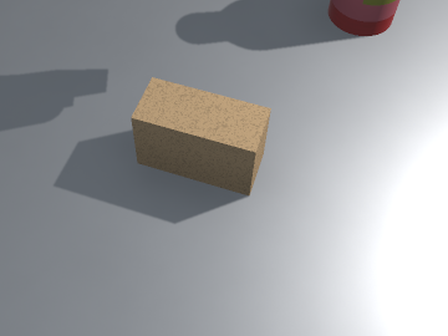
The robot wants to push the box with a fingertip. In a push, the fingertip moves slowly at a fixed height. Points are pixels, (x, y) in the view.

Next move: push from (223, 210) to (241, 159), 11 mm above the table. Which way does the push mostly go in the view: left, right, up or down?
up

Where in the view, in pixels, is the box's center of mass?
(201, 137)

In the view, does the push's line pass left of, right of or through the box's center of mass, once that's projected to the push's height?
Right of it

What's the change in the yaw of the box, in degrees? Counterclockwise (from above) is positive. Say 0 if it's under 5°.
23
